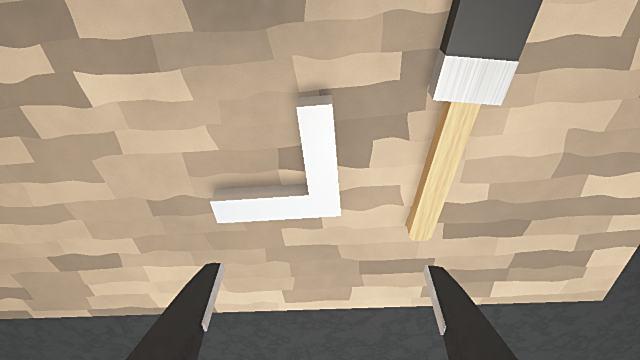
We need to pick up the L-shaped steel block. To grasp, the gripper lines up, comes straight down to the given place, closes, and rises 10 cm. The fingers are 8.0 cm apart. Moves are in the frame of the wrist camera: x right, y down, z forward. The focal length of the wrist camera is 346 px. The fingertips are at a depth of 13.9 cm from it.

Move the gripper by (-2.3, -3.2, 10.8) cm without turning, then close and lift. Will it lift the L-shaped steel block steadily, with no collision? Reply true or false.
true
